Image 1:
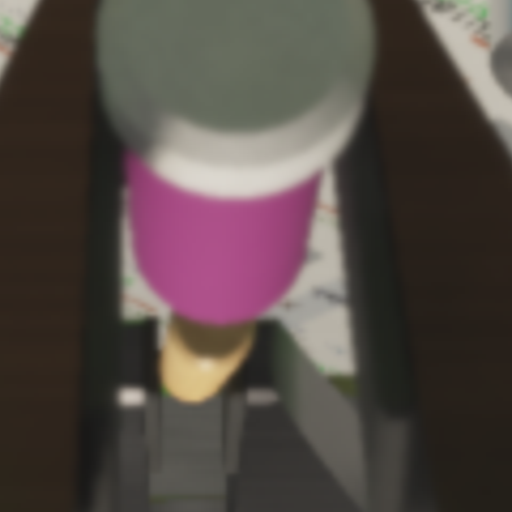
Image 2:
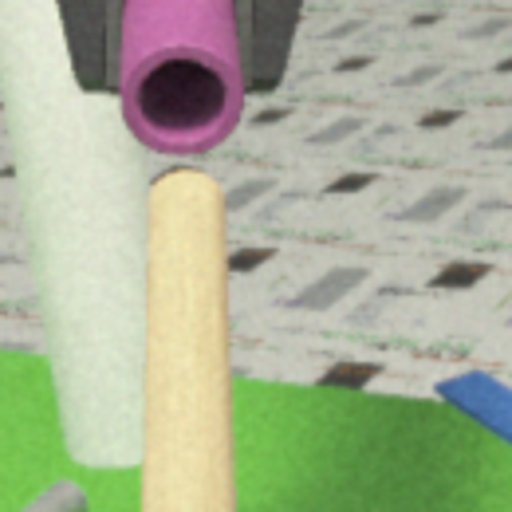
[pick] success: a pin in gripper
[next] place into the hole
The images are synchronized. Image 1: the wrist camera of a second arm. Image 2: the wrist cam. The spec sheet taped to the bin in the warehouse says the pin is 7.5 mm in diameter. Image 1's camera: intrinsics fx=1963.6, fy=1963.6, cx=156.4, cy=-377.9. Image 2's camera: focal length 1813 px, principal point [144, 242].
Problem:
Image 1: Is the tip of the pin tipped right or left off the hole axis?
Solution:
Right
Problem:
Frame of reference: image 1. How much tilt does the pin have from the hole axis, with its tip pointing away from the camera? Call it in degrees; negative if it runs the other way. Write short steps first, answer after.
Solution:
Tip at [212, 323]
50 mm back along its center line: [195, 358]
If it were straight, that would be at [201, 454]
The difference has a component of 92.1 px away from the camera
At about 9.67 px/mm, that's 92.1 / 9.67 = 9.5 mm
Its tail end leans asin(9.5 / 50) = 11° that way, so its tip points toward the camera
So: -11
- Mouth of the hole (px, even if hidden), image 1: [219, 232]
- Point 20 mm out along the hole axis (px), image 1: [213, 308]
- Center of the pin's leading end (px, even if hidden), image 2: [186, 198]
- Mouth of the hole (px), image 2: [181, 101]
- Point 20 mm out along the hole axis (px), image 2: [185, 180]
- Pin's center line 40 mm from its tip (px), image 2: [188, 501]
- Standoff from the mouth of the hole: 24.1 mm
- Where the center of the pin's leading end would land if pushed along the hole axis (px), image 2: [182, 100]
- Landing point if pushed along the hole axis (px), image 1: [219, 234]
